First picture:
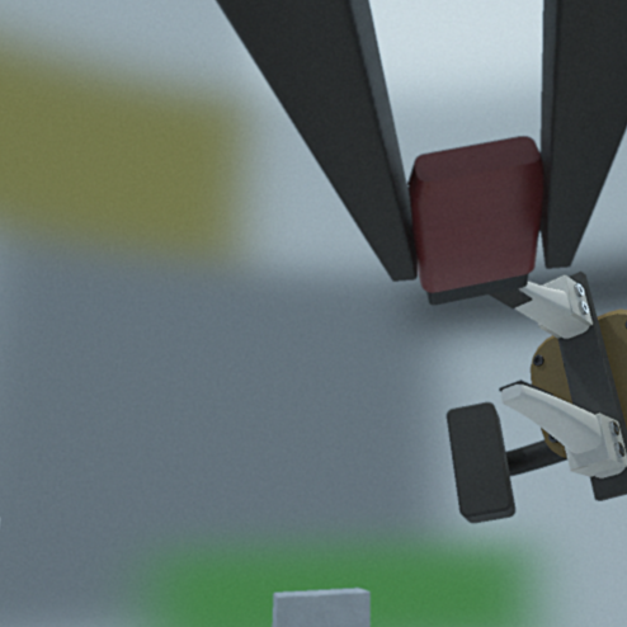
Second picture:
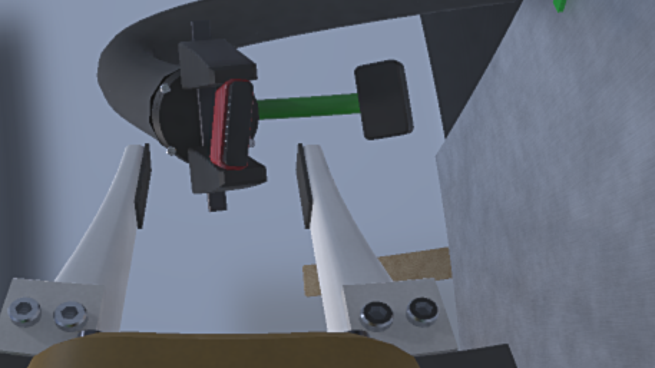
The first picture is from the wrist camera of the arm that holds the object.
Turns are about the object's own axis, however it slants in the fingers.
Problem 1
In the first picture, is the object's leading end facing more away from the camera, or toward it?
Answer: away

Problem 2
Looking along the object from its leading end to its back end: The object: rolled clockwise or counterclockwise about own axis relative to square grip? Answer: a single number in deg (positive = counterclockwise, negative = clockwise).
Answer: -11
